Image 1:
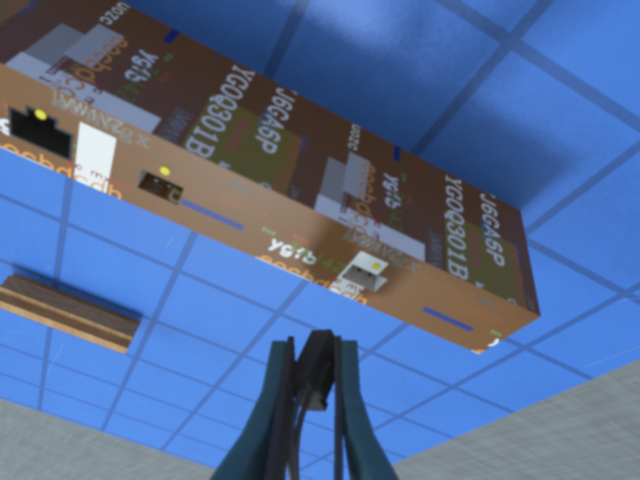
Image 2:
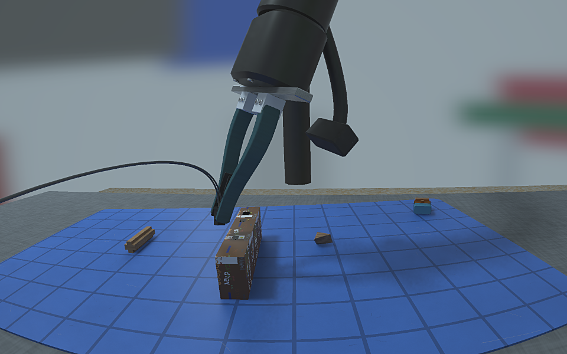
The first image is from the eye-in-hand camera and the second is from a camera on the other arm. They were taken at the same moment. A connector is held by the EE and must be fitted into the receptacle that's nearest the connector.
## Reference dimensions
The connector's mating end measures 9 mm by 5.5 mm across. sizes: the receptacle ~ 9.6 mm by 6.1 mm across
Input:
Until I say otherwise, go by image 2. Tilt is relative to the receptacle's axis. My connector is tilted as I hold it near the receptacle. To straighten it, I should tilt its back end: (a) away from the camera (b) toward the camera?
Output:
b
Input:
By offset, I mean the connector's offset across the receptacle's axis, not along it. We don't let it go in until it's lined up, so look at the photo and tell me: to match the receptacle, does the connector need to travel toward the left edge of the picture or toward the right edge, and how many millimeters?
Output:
Toward the right edge, 12.7 mm
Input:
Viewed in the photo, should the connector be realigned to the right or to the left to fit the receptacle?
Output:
Right
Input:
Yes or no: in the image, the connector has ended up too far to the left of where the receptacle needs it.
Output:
Yes
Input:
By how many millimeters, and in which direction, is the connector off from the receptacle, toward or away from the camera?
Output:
3.9 mm away from the camera
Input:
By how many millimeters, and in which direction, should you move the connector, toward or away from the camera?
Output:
3.9 mm toward the camera
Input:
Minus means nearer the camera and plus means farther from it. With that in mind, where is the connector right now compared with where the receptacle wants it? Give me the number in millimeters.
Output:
+3.9 mm
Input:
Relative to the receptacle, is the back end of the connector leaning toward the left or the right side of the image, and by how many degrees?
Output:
Toward the right side, 7 degrees
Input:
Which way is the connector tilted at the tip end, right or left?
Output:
Left
